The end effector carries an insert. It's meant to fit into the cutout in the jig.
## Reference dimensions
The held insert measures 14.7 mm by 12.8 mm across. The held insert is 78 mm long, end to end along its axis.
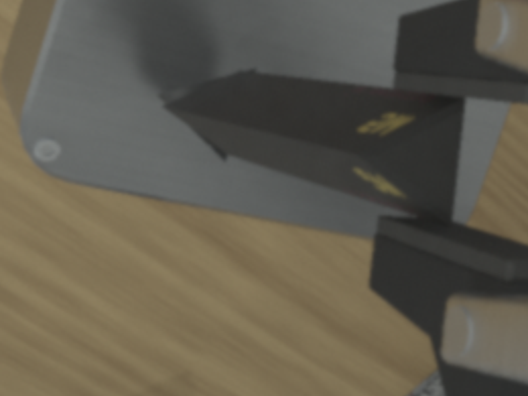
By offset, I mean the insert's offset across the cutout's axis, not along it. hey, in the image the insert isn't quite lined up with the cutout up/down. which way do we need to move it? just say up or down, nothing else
down

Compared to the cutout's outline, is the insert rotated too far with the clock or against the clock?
against

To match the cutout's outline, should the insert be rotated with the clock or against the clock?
with

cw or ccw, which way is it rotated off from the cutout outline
ccw

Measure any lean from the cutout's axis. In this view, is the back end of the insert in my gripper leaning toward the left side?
No

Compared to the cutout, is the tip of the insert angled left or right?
Left.

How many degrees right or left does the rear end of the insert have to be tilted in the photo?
4° left.

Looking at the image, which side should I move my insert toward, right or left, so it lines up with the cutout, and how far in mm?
Right, 3 mm

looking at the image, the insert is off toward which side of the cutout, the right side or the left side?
the left side

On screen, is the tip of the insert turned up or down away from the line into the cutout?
down

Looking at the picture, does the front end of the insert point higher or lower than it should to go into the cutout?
lower
